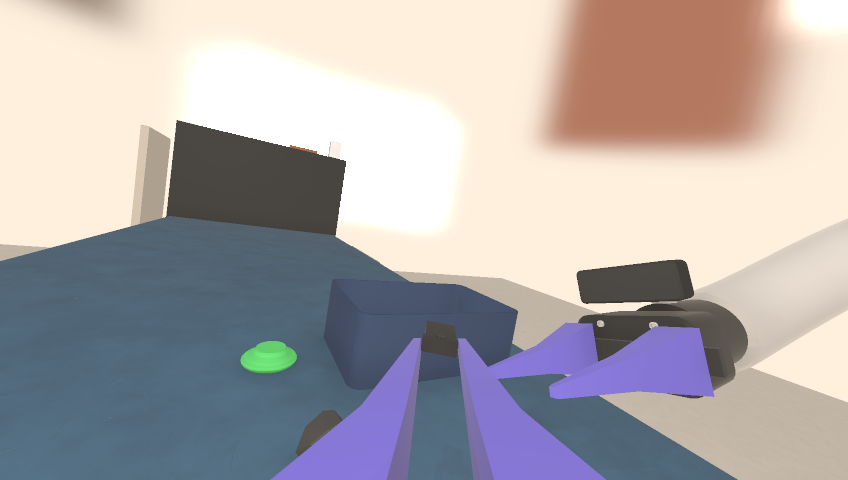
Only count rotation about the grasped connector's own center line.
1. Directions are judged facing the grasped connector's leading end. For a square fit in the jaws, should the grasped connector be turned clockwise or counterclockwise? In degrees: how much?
11 deg clockwise
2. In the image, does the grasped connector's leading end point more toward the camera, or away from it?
away
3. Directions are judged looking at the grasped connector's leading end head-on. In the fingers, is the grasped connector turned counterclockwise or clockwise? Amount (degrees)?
11 deg counterclockwise
